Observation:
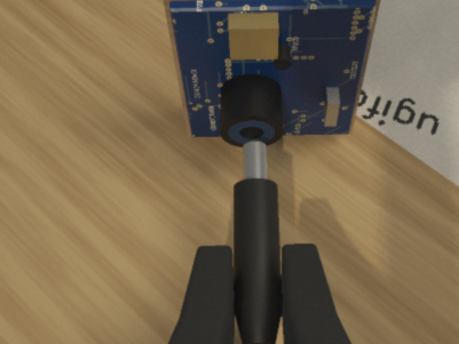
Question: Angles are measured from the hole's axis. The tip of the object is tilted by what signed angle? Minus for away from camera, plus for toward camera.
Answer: +2.2°

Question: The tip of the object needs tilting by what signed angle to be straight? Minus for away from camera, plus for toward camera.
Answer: -2.2°

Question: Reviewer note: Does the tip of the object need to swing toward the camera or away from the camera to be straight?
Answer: The tip needs to swing 2.2° away from the camera.

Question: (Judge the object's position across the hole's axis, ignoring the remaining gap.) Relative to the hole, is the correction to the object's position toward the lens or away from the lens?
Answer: Away from the lens

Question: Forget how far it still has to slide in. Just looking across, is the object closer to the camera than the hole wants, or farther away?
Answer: closer

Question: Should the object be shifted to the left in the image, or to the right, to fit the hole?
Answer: It should be shifted to the left.

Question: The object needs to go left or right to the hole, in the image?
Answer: Left

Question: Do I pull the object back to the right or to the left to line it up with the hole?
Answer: left
